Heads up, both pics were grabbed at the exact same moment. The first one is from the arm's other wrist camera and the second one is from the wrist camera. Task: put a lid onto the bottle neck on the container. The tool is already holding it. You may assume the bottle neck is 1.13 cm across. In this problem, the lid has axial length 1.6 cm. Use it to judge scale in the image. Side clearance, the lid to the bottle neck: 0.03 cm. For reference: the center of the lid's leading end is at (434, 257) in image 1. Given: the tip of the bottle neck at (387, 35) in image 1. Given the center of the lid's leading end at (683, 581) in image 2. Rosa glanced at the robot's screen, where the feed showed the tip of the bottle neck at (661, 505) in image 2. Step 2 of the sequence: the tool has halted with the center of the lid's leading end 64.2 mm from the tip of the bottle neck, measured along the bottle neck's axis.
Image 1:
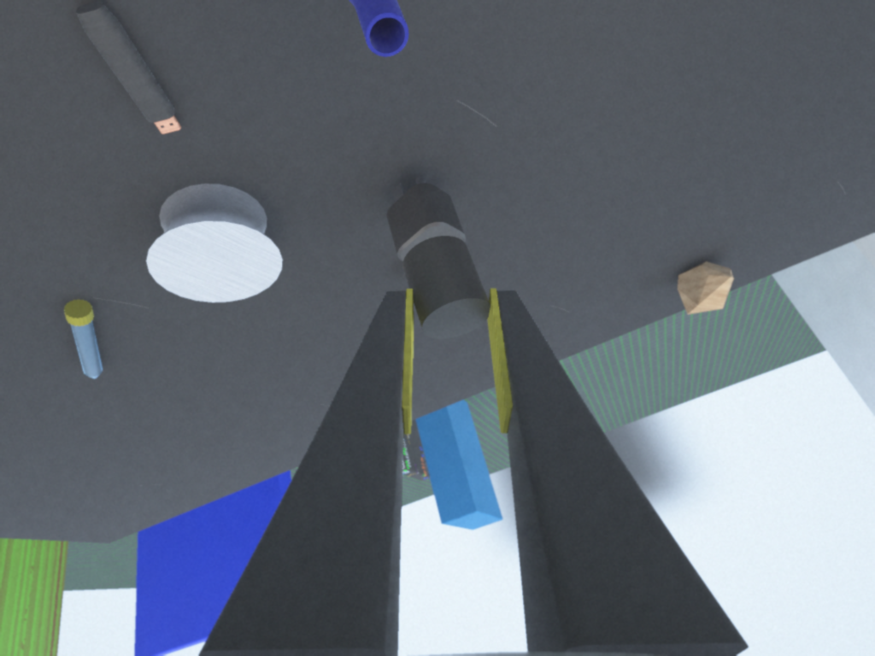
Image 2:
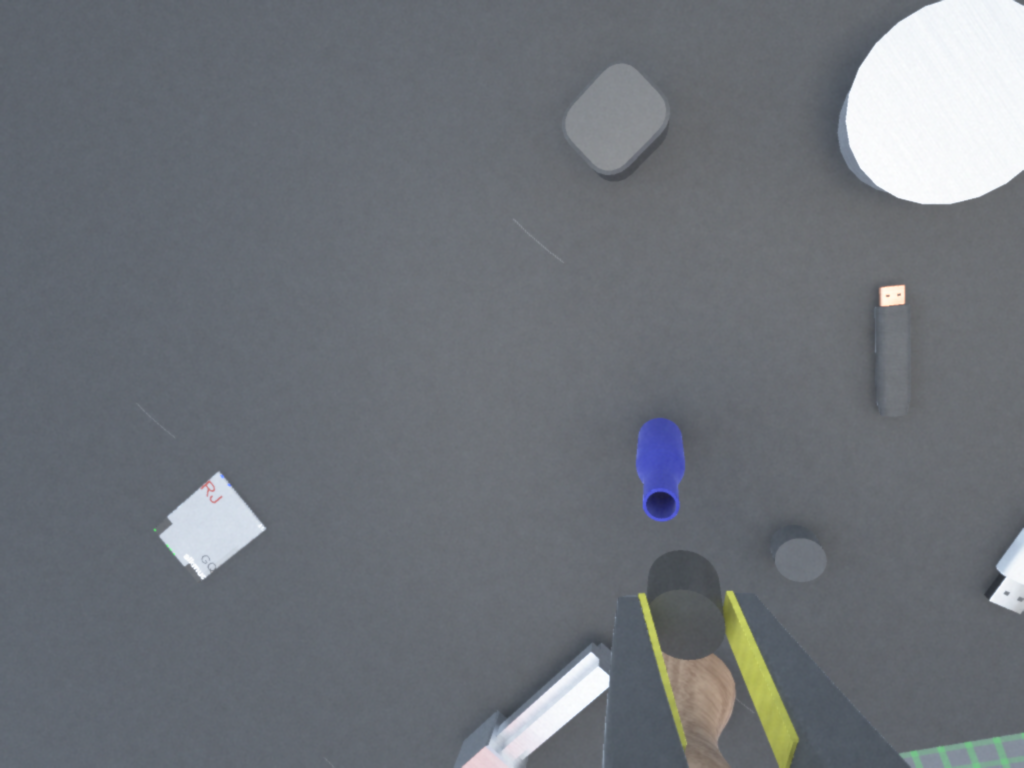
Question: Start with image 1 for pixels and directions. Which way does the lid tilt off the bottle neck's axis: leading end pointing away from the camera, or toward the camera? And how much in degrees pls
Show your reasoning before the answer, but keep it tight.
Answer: If it were straight, the lid would be seen about 53° from end-on
It's seen about 54° from end-on
Its tail end leans 54 - 53 = 1° away from the camera, so its leading end points toward the camera
Answer: toward, 1°

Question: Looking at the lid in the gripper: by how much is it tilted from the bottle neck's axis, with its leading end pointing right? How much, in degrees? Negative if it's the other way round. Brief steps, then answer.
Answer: Leading end at (434, 257)
10 mm back along its center line: (448, 295)
If it were straight, that would be at (446, 294)
The difference has a component of 1.2 px right
At about 4.86 px/mm, that's 1.2 / 4.86 = 0.2 mm
Its tail end leans asin(0.2 / 10) = 1° that way, so its leading end points left
Answer: -1

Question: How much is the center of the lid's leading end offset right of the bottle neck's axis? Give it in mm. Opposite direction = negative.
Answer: -6.4

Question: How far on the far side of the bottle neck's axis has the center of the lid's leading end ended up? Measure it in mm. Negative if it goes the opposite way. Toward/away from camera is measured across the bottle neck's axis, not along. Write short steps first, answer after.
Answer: Image 1: leading end at (434, 257), bottle neck at (387, 35)
Image 2: leading end at (683, 581), bottle neck at (661, 505)
Let g be the gap along the axis, d the offset away from image 1's camera, and s the offset to the right in image 1
s ≈ -6.4 mm
In image 1 it looks 41.9 mm out along the axis: 0.52 g + 0.85 d + 0.03 s = 41.9
In image 2 it looks 15.6 mm out along the axis: 0.41 g - 0.9 d + 0.17 s = 15.6
Solving: g = 63.8 mm, d = 10.5 mm
Answer: +10.5
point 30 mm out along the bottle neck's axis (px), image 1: (414, 108)
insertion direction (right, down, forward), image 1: [-0.25, -0.83, 0.49]
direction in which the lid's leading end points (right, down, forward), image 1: [-0.28, -0.84, 0.47]
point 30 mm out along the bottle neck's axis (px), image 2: (661, 551)
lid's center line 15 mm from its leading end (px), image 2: (684, 621)
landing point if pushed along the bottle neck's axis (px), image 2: (674, 471)
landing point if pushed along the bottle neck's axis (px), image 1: (377, 79)
